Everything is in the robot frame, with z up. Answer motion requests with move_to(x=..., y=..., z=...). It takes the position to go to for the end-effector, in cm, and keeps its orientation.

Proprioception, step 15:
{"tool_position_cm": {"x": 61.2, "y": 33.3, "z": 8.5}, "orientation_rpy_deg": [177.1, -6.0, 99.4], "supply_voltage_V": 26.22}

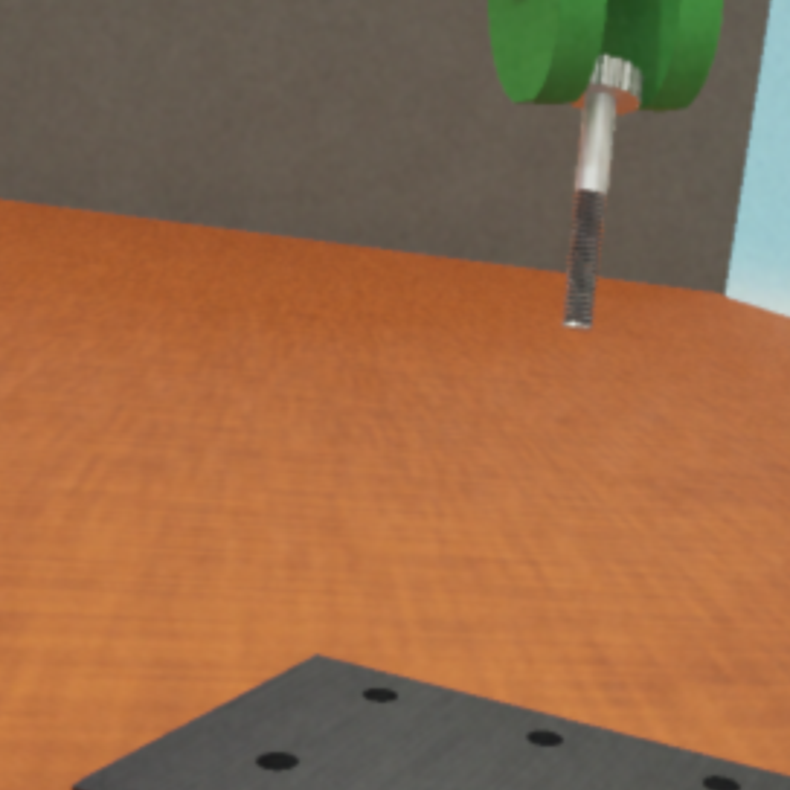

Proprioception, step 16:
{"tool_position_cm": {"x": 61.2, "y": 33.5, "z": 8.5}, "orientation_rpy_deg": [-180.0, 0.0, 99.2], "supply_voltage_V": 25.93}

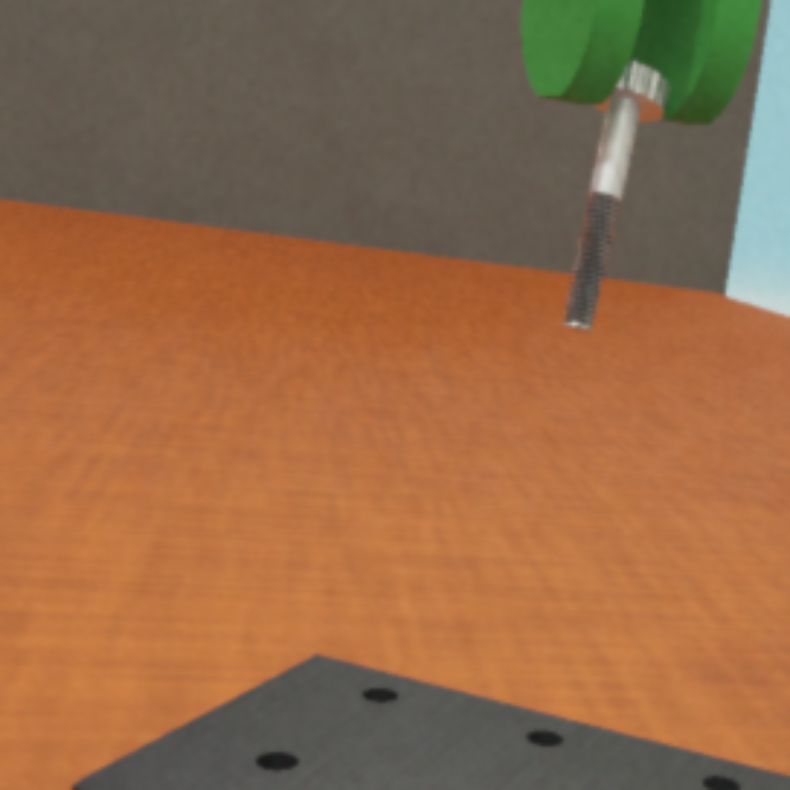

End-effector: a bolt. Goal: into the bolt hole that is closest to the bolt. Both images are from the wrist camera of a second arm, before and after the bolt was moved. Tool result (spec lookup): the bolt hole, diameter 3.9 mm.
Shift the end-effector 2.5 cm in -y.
move_to(x=61.2, y=31.0, z=8.5)

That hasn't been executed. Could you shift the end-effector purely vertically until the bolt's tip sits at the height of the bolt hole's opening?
move_to(x=61.2, y=33.5, z=4.5)

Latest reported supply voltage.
25.93 V
